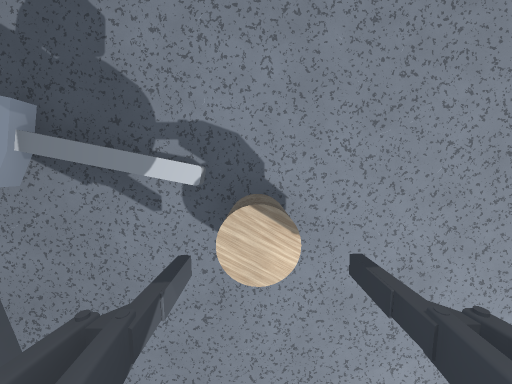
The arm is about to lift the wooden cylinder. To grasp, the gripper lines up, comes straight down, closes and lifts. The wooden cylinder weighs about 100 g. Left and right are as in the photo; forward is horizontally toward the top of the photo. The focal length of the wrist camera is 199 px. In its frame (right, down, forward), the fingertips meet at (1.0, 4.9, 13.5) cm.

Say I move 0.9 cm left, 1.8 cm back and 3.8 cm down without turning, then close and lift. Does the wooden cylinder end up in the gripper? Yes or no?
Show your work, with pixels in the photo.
Open fingertips: (195, 265) and (317, 263)
Their height above the table: 2.9 cm
Way in: clear.
The fingers overlap it by 3.4 cm from their tips.
They meet a corner or a slope.
That's too steep for friction to hold.
Answer: No
